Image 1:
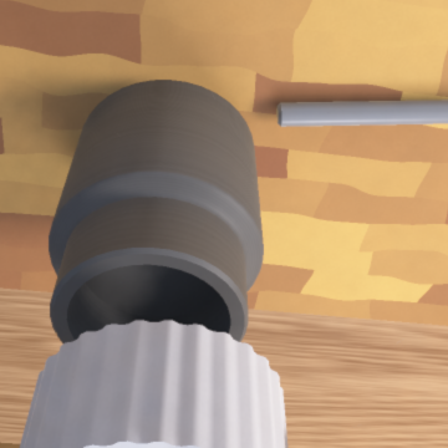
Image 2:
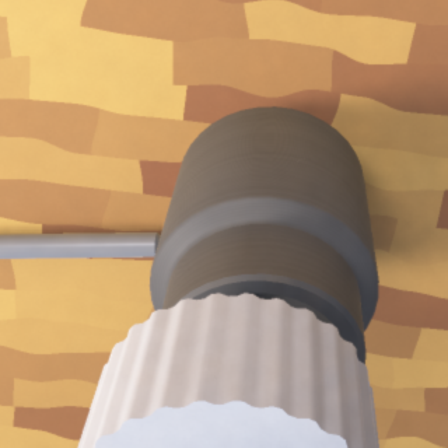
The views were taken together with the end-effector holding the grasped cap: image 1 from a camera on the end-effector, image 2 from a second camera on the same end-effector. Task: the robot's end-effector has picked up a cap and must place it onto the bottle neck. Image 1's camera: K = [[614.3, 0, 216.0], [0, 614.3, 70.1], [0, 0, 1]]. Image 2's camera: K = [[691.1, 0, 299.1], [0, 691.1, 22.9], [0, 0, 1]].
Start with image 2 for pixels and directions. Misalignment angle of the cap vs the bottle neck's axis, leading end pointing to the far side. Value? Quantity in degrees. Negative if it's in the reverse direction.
1.6
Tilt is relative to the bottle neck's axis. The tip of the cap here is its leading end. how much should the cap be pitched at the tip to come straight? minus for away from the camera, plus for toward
+1.6°
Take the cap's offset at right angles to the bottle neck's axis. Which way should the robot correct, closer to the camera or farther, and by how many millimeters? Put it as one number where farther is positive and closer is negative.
+5 mm
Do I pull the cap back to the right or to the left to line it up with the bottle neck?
right
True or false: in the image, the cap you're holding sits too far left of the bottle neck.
True
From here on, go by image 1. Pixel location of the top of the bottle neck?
(149, 322)
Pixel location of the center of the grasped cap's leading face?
(160, 398)
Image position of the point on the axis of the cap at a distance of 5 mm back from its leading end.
(158, 421)
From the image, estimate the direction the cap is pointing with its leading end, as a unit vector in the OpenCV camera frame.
[0.00, -0.52, 0.85]
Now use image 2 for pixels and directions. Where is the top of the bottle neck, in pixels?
(259, 361)
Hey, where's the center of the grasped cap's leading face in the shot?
(236, 402)
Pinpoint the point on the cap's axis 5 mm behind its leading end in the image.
(234, 425)
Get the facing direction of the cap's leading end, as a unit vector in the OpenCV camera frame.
[0.00, -0.35, 0.94]
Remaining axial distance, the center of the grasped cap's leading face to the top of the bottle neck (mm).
15 mm
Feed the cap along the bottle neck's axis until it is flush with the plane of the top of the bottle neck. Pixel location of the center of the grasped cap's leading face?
(242, 341)
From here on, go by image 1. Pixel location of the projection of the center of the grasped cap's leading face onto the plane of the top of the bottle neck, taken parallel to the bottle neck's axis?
(165, 338)
